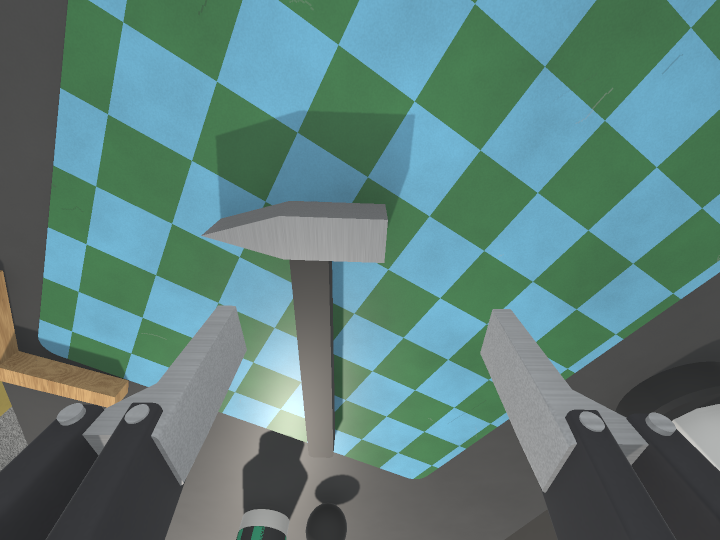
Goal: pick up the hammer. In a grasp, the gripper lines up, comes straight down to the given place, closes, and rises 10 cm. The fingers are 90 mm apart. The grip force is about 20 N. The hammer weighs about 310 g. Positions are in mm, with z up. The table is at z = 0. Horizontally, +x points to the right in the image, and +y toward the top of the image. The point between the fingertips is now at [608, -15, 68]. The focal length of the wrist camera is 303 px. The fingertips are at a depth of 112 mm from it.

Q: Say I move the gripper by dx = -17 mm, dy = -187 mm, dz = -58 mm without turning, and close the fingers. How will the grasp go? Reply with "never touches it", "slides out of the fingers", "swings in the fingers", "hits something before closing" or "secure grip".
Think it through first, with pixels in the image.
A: Open fingertips: [289, 450] and [395, 452]
Their height above the table: 10 mm
Way in: clear.
The fingers overlap it by 7 mm from their tips.
Width at the pads: 20 mm
Once gripped, the pads press on it head-on.
Weight: about 310 g
Center of mass: [315, 252], 183 mm horizontally from the middle of where it's gripped
That's more twist than the pads can resist.
Answer: swings in the fingers
